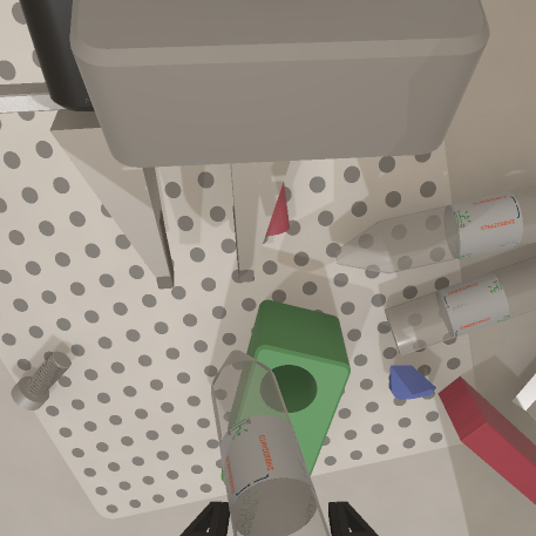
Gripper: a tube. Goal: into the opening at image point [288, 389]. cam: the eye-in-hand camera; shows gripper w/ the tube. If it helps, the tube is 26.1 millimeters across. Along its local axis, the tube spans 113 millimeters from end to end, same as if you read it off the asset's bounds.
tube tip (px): [236, 356]
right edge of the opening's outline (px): [317, 390]
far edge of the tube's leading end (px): [236, 362]
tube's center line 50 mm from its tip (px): [255, 433]
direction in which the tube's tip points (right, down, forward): [-0.20, -0.52, 0.83]
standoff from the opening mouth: 12.6 mm
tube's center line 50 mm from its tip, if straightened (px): [225, 428]
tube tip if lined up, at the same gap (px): [289, 404]
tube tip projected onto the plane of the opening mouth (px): [238, 342]
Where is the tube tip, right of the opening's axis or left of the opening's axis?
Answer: left
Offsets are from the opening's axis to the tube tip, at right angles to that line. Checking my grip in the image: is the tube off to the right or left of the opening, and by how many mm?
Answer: Left, 24.3 mm
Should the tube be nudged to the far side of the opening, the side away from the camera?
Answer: Yes
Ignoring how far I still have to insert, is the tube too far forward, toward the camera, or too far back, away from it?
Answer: It's too far forward.
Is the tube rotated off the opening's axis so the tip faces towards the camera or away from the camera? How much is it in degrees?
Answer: towards, 3°
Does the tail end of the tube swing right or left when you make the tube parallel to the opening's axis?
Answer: left
